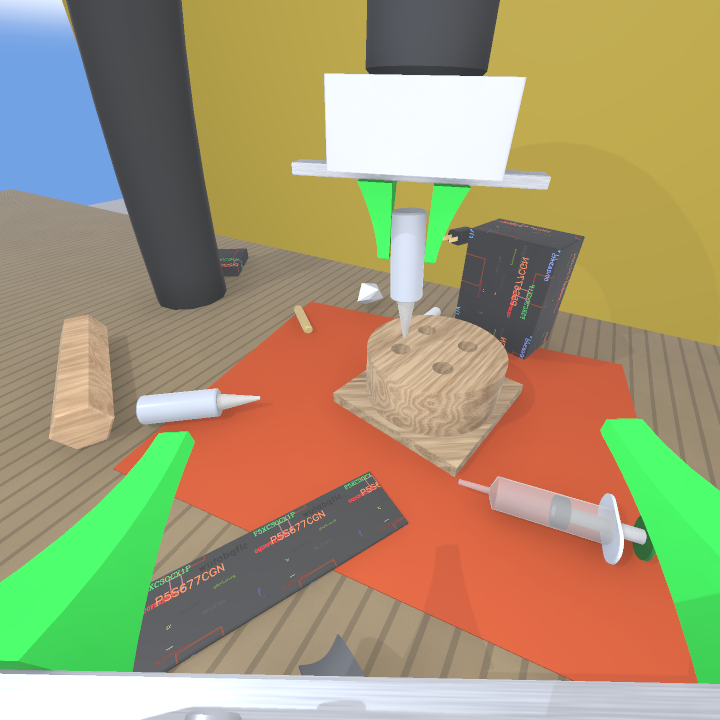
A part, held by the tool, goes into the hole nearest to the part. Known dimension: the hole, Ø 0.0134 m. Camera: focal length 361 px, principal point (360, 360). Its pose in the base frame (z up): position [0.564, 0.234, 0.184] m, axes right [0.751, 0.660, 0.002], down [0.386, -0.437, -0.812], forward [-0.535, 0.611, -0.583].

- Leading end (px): (404, 337)
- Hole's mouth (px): (400, 348)
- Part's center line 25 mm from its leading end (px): (406, 302)
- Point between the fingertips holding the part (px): (406, 259)
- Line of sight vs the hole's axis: 56°
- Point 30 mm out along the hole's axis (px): (404, 309)
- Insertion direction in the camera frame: [0.00, 0.81, 0.58]
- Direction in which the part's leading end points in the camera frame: [0.04, 0.85, 0.53]
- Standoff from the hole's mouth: 9.9 mm
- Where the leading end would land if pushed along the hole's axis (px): (403, 349)
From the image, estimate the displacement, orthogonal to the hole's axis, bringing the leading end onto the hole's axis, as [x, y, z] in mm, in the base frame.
[-1.9, -1.0, 0.0]
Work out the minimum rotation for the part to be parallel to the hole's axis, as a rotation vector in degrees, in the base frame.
[1, 4, 0]
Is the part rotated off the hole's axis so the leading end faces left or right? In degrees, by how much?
3° right
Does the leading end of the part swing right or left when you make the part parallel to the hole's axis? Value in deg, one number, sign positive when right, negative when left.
-3
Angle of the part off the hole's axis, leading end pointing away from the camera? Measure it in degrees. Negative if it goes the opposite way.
-4
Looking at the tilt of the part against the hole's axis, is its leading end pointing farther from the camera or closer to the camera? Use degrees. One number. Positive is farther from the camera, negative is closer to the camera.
-4
